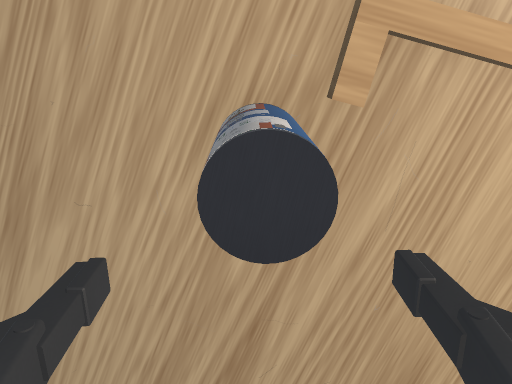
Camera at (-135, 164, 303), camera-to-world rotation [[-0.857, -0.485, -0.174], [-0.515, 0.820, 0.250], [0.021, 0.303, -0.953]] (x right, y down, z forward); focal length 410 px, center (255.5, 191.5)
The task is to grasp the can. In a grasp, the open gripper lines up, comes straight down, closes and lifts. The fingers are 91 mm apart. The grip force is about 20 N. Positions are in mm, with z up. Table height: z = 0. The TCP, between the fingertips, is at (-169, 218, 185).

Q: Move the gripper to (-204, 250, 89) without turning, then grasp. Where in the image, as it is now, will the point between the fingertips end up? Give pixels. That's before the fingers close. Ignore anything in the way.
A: (273, 259)

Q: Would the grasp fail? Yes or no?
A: Yes

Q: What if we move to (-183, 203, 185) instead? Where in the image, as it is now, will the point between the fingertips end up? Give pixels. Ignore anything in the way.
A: (312, 252)

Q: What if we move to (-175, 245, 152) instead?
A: (229, 286)

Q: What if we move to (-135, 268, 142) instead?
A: (126, 274)

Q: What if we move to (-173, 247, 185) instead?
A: (218, 340)

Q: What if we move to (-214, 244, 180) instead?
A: (320, 372)

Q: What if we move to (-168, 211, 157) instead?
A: (259, 217)

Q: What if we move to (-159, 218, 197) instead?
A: (222, 273)

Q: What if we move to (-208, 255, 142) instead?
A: (282, 323)
